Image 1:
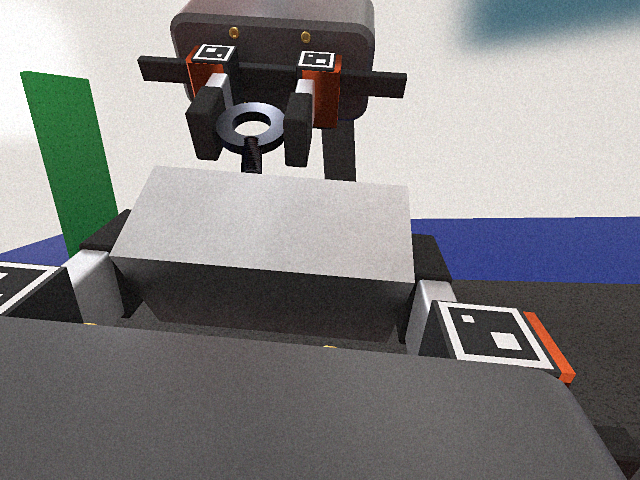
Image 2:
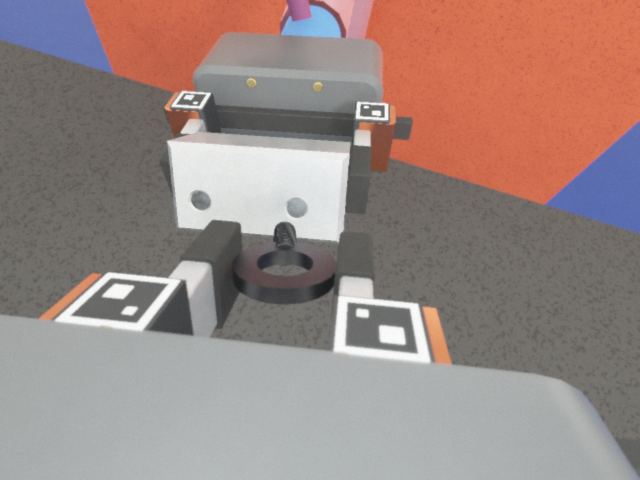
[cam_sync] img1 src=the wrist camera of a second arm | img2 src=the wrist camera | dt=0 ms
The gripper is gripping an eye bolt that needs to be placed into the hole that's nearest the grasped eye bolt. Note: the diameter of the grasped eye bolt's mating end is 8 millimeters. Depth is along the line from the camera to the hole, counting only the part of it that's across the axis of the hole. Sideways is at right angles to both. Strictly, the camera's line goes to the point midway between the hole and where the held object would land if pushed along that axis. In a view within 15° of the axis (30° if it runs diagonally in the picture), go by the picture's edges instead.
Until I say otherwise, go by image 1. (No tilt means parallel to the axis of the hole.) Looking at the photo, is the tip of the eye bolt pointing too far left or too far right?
It's pointing too far right.
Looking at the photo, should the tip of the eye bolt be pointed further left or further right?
It should be pointed further left.
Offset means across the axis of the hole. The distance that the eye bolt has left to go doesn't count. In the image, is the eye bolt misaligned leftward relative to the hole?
No
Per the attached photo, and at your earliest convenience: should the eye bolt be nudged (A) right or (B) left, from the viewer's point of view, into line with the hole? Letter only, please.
B
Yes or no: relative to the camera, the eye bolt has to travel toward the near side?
Yes
